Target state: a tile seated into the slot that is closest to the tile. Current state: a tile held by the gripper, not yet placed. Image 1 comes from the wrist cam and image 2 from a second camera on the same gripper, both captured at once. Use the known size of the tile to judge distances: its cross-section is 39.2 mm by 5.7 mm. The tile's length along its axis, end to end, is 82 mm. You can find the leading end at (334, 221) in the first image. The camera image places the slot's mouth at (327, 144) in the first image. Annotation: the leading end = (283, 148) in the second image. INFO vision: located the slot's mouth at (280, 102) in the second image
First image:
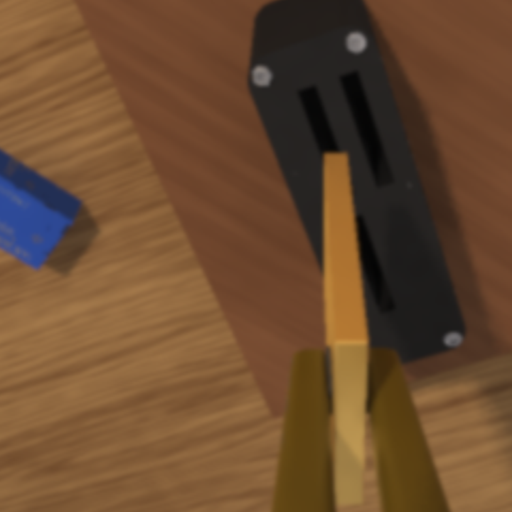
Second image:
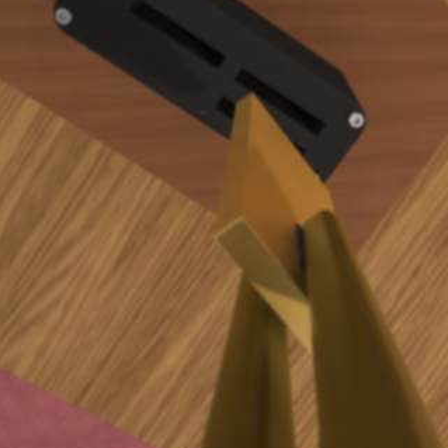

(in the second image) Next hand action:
Roll the tile 19° anticlockwise, as seen from its rear end. Then push it straight in.
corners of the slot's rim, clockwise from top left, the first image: (296, 91), (315, 84), (355, 195), (337, 201)
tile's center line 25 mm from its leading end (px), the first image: (338, 270)
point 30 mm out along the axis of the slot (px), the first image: (331, 186)
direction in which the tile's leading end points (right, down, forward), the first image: [0.02, -0.51, 0.86]
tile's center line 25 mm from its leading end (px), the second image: (286, 180)
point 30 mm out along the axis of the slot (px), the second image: (282, 126)
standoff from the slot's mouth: 5.15 cm
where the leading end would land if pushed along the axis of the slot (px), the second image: (280, 102)
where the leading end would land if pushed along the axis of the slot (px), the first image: (327, 145)
